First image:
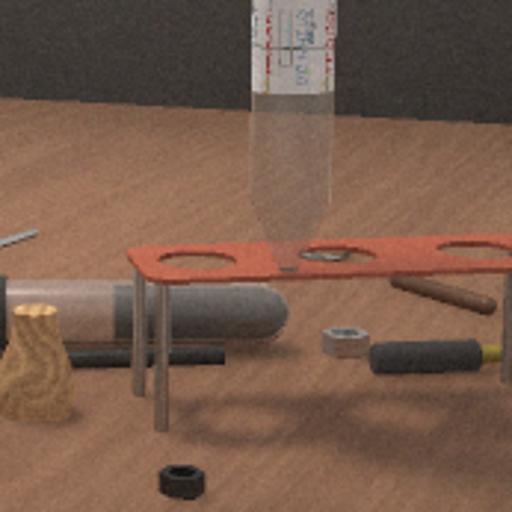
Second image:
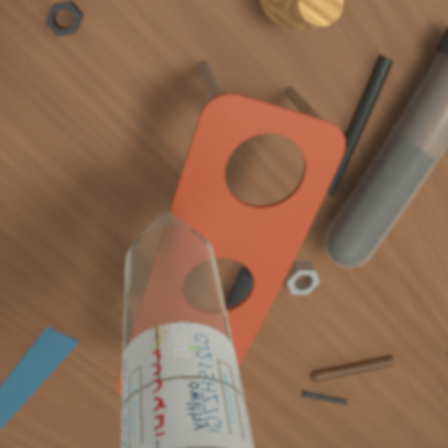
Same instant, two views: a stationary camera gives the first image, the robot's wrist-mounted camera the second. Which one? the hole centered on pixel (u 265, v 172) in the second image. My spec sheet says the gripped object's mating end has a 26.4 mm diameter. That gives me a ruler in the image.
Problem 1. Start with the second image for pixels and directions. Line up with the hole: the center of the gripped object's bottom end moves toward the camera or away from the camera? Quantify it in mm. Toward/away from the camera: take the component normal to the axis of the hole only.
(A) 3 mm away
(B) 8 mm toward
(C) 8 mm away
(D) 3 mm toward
B
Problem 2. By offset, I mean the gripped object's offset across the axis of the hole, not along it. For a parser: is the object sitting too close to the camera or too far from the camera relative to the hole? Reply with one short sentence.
It is too far from the camera.
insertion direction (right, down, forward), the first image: [0.03, 0.98, 0.20]
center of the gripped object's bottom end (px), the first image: (288, 270)
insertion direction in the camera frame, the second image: [-0.07, -0.52, 0.85]
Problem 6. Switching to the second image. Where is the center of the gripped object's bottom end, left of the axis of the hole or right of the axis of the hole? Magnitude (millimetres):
left, 36 mm
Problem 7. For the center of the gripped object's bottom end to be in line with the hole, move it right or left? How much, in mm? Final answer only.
right, 36 mm
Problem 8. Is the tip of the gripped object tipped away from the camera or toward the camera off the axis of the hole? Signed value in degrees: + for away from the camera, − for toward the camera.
-1
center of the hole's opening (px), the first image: (197, 259)
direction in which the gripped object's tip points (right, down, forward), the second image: [-0.08, -0.53, 0.84]
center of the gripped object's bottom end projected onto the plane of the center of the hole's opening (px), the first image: (288, 275)
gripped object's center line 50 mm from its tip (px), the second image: (175, 326)
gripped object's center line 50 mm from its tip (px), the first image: (291, 125)
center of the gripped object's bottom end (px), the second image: (166, 220)
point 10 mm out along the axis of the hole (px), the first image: (197, 232)
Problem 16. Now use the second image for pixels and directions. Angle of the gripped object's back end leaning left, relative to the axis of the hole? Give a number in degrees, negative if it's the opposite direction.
-1
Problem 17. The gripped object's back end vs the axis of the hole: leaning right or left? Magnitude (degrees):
right, 1°
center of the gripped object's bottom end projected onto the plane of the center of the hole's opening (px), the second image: (166, 217)
